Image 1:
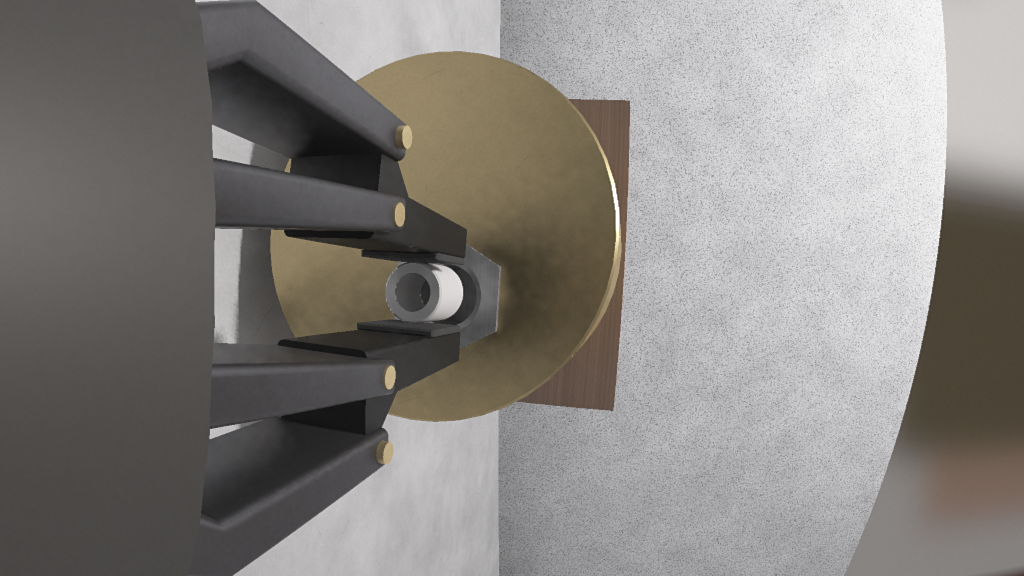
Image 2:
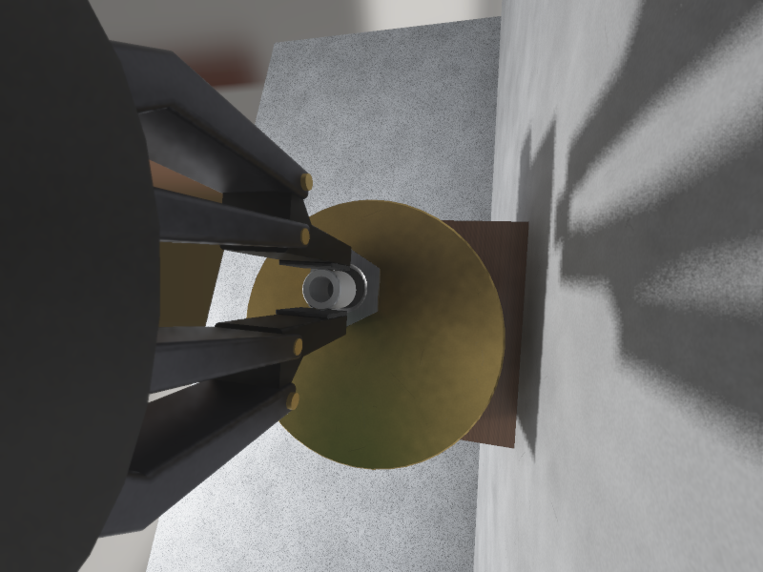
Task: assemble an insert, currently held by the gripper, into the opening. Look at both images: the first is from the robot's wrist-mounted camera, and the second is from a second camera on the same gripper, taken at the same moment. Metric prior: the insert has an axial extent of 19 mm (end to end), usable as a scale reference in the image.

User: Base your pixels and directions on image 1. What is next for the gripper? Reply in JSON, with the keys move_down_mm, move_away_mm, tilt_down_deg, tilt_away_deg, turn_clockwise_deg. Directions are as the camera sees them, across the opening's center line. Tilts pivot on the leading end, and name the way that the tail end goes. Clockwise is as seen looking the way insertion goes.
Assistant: {"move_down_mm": 0.9, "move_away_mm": -0.2, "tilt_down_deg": 0, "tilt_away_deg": 0, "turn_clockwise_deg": 0}
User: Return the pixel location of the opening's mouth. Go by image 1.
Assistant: (444, 295)
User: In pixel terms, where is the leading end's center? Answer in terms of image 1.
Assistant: (436, 292)
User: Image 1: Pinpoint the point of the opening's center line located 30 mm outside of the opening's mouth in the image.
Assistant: (406, 295)
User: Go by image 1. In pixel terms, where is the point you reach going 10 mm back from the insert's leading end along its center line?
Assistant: (424, 292)
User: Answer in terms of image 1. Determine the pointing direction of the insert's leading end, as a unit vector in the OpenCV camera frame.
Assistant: [0.21, 0.01, 0.98]
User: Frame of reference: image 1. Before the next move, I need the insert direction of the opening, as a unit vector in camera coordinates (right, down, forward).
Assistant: [0.22, 0.01, 0.98]
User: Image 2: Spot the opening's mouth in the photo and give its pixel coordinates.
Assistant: (343, 287)
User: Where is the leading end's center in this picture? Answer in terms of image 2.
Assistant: (338, 289)
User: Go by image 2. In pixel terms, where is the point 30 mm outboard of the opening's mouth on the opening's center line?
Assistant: (316, 287)
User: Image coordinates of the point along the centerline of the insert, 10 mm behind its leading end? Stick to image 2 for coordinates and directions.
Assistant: (329, 289)
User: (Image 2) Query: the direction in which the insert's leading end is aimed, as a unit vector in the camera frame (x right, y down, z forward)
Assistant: [0.25, 0.01, 0.97]
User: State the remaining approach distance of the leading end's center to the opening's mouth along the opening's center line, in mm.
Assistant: 6.8 mm
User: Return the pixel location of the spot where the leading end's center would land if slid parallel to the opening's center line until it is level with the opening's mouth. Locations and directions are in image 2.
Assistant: (343, 289)
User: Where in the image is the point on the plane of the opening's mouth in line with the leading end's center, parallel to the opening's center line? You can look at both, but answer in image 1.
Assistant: (444, 292)
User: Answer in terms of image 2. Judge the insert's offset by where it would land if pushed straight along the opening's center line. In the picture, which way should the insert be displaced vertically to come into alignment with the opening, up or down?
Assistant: Up
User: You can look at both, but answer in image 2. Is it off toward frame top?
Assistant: No
